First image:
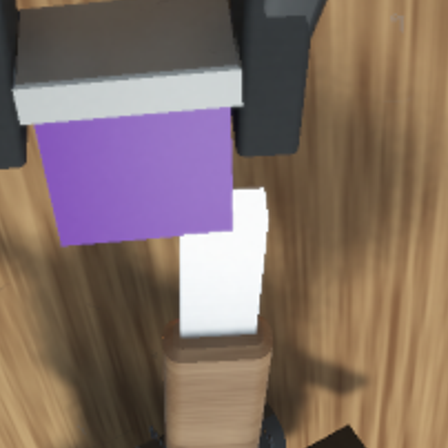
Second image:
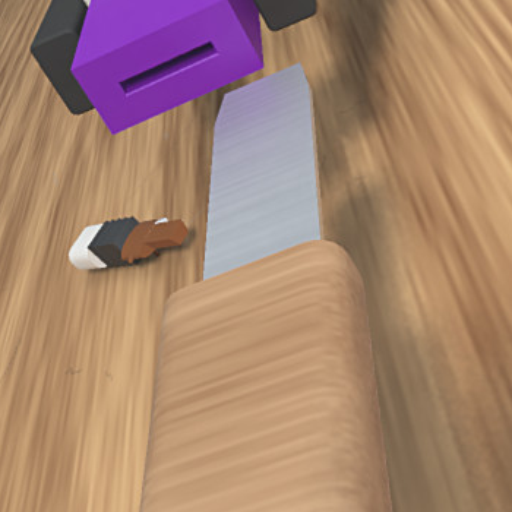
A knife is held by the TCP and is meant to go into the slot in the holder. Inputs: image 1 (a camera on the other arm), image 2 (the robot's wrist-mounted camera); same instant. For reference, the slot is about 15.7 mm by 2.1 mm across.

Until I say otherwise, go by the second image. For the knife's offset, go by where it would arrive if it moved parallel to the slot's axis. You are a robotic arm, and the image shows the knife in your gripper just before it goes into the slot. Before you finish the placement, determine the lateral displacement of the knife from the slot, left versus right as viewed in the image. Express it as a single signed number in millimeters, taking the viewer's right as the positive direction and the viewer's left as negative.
+14.3 mm
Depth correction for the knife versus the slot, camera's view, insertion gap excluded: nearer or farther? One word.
farther
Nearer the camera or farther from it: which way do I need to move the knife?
Farther from it.
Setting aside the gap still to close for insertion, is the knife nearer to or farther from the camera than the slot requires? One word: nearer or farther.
nearer
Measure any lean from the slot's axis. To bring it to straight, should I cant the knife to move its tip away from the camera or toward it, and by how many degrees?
Tip away from the camera, 2.8°
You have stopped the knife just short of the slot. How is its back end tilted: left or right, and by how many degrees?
Left, 2.2°
